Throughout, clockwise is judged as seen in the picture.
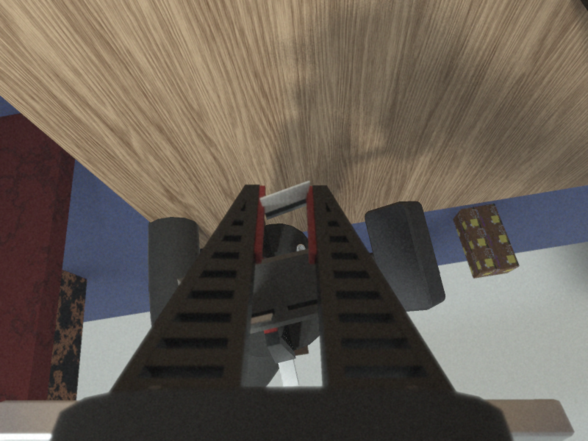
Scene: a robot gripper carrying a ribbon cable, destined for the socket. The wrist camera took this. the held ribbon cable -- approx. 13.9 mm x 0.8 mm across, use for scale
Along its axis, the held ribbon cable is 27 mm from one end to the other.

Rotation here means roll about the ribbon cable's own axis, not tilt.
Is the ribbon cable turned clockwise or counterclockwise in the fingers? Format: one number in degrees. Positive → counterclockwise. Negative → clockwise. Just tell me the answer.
20.8
